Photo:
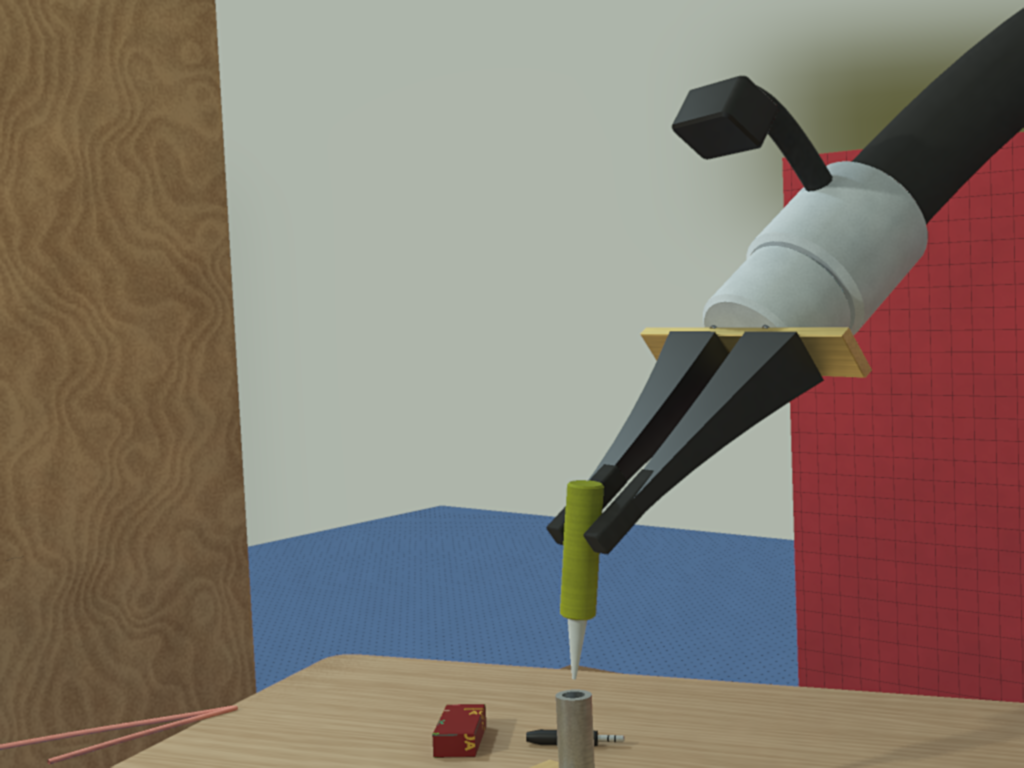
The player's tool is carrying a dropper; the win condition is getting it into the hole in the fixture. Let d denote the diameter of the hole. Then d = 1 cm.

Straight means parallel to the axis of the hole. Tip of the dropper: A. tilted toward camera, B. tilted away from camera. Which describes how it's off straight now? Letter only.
B
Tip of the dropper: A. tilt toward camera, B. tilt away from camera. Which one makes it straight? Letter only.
A
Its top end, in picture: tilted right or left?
right
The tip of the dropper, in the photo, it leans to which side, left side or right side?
left
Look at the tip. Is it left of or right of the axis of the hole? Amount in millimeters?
Right, 1 mm
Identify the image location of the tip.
(574, 678)
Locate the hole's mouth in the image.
(573, 694)
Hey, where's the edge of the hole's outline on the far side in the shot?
(573, 691)
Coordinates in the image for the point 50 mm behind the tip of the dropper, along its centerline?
(580, 565)
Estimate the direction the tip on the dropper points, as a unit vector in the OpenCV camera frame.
[-0.05, 0.99, 0.12]
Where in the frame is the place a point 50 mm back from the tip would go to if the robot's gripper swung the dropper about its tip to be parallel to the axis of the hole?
(569, 564)
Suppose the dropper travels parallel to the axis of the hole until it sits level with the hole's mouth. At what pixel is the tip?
(574, 695)
